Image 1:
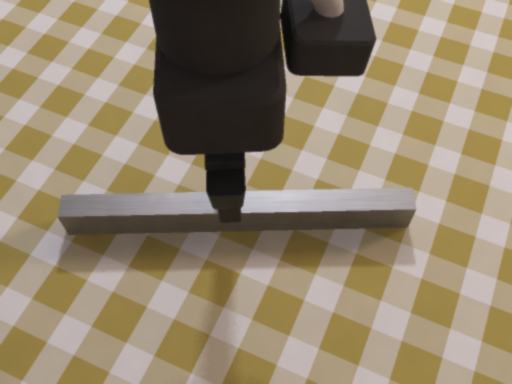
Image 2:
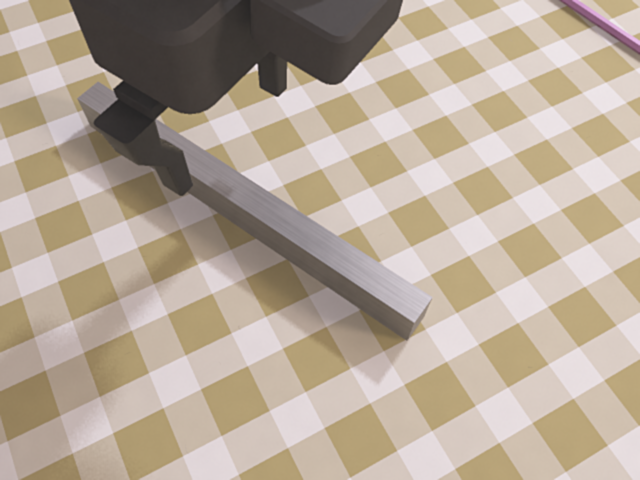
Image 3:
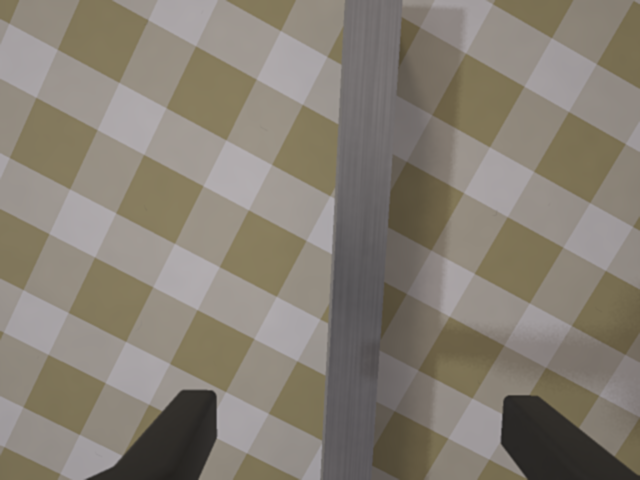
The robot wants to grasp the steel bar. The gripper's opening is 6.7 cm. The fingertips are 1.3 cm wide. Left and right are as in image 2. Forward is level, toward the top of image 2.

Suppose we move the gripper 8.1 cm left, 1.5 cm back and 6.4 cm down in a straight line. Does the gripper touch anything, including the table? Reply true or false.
true
